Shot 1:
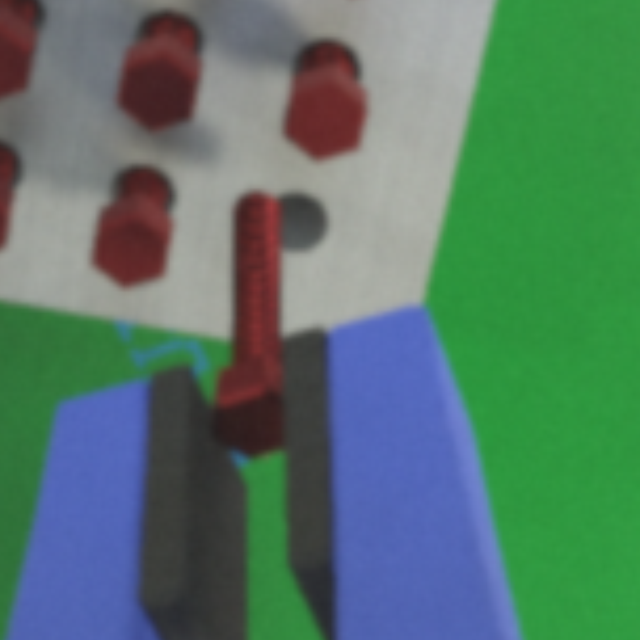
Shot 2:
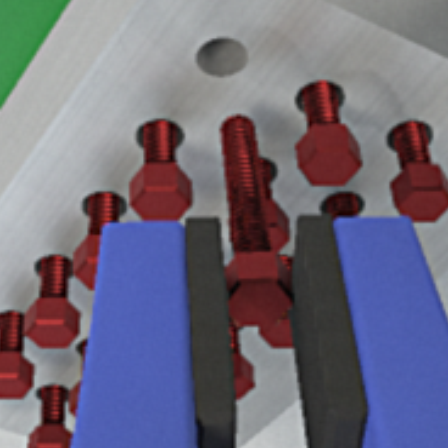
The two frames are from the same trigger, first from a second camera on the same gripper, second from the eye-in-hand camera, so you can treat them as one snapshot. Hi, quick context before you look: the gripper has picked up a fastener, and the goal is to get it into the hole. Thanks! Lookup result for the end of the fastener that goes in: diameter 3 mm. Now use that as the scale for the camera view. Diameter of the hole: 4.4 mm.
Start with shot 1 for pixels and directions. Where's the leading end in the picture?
(256, 208)

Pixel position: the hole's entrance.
(295, 222)

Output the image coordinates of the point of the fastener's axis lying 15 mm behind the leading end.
(256, 359)

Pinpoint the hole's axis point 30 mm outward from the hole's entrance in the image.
(279, 474)

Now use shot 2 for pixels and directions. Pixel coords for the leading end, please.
(237, 127)

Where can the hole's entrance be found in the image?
(222, 57)

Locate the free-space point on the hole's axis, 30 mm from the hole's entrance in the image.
(243, 359)

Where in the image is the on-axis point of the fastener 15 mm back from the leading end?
(251, 248)

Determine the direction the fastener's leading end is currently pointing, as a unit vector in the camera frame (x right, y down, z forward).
[-0.01, -0.59, 0.80]

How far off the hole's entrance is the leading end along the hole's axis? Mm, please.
5 mm

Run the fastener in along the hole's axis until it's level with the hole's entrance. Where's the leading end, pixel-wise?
(234, 89)

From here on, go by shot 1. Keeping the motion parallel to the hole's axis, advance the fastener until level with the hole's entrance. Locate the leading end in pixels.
(259, 177)

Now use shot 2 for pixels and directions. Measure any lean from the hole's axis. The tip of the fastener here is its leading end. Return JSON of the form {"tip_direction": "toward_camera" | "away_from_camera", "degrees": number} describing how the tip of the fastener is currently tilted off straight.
{"tip_direction": "away_from_camera", "degrees": 8.9}

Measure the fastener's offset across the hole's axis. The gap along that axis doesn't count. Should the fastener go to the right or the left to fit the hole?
It should go to the left.

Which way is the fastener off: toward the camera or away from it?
Away from the camera, 4 mm.

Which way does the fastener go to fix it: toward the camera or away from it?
Toward the camera, 4 mm.

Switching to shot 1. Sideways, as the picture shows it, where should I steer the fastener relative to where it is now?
Further right

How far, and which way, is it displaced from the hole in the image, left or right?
2 mm left
